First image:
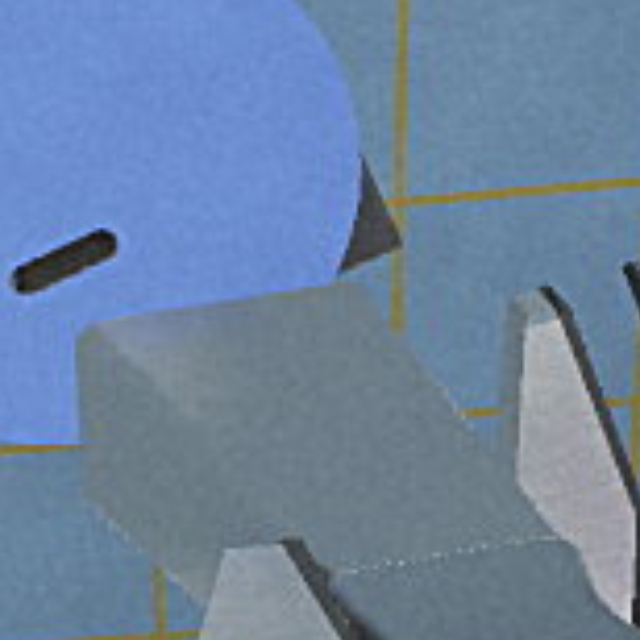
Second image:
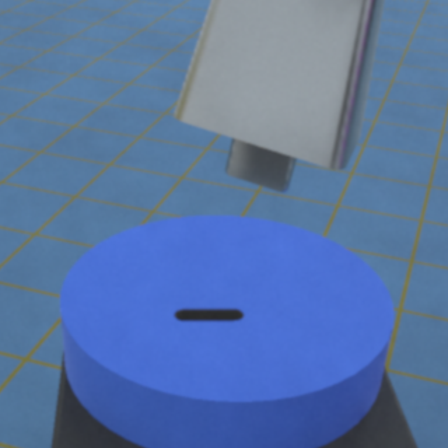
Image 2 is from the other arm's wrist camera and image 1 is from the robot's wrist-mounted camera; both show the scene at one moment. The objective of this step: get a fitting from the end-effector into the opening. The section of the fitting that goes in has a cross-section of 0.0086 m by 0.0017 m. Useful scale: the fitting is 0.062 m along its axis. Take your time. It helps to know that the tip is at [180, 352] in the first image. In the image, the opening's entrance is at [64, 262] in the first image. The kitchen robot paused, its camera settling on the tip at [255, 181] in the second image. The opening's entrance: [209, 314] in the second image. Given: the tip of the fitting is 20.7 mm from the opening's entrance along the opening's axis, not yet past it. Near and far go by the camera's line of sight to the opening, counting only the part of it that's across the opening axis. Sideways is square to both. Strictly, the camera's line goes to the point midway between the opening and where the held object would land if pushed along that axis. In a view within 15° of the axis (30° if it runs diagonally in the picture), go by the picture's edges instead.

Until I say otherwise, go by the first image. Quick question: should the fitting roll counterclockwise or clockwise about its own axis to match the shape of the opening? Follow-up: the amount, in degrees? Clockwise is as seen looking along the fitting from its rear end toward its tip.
Counterclockwise, 22 deg

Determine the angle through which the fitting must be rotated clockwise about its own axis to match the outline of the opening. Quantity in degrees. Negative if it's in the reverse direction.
-22

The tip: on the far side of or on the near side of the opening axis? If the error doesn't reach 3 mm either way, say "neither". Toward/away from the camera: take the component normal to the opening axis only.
neither

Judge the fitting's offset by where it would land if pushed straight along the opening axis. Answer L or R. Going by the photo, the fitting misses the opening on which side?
R

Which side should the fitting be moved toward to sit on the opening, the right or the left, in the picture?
left

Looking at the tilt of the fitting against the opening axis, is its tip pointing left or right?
Left

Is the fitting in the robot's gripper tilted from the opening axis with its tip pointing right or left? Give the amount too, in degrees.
Left, 9 deg
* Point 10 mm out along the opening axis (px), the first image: [88, 316]
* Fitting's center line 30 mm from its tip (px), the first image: [386, 568]
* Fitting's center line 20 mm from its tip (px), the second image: [296, 23]
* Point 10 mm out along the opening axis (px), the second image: [211, 254]
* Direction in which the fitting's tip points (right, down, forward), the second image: [-0.19, 0.80, 0.57]
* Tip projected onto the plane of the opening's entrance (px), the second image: [245, 314]
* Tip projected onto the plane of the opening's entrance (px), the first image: [119, 236]
